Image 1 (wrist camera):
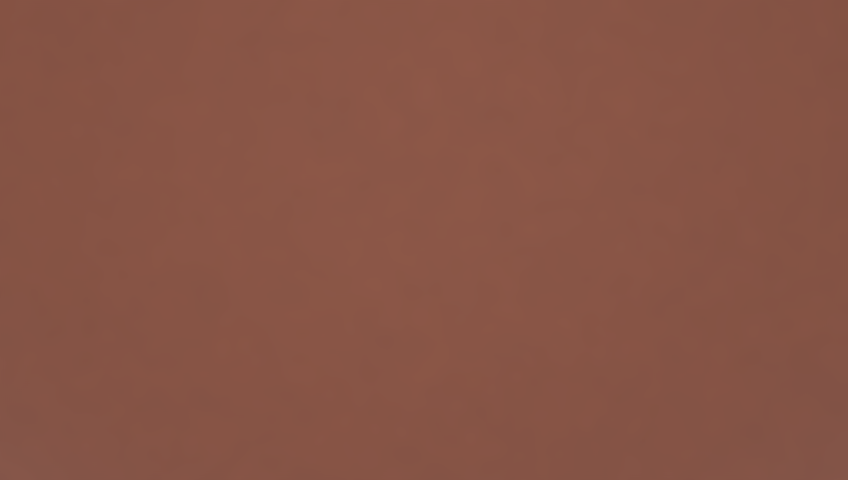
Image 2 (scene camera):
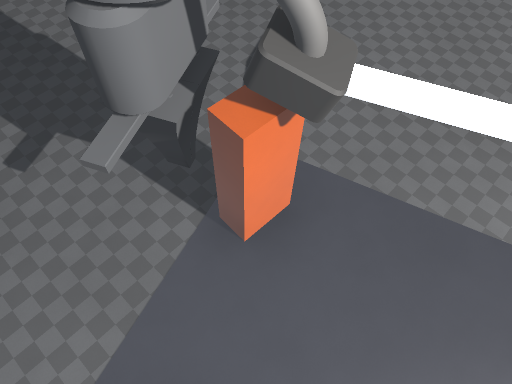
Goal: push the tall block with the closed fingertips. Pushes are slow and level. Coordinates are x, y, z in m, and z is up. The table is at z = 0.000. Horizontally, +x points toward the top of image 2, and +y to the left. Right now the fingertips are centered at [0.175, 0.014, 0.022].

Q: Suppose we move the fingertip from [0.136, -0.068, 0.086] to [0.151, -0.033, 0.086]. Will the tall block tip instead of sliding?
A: Yes.
